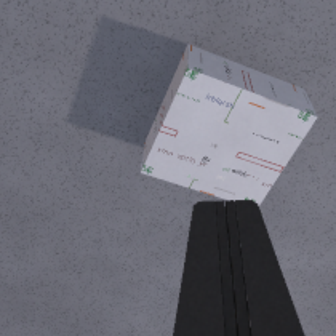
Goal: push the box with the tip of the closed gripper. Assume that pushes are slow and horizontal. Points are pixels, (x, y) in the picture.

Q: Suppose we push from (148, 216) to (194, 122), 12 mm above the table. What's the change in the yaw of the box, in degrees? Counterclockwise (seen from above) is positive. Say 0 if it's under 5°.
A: -15
